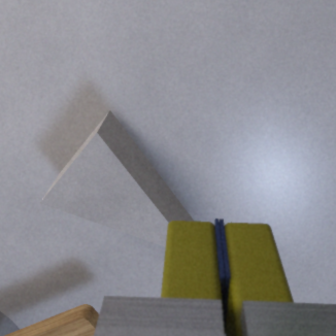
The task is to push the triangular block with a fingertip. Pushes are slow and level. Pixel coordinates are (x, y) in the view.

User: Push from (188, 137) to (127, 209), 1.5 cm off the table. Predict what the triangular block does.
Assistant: It slides, and turns clockwise by about 35° (seen from above).
